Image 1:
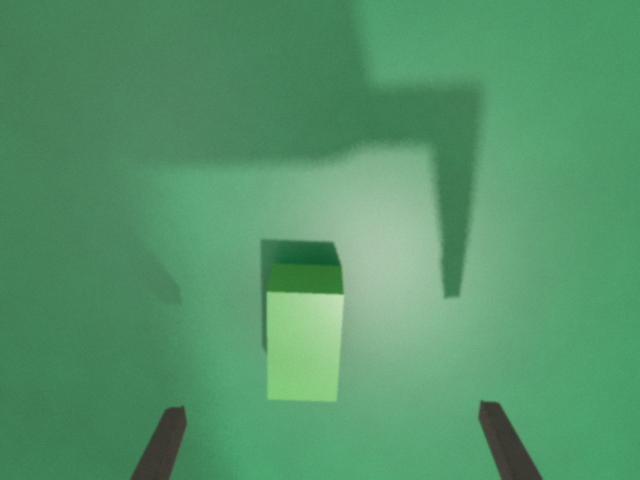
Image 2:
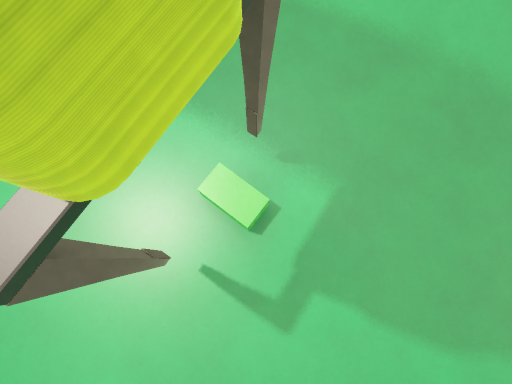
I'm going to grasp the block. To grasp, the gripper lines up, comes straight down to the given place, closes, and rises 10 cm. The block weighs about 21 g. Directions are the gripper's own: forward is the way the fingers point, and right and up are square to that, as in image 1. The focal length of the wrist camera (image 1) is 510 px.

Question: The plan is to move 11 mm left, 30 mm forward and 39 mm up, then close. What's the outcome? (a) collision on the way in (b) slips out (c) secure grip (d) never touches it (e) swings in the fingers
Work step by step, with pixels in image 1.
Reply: Open fingertips: (160, 260) and (434, 254)
Their height above the table: 11 mm
Way in: clear.
Between the pads: nothing. They close 4 mm to the side of it.
Answer: d
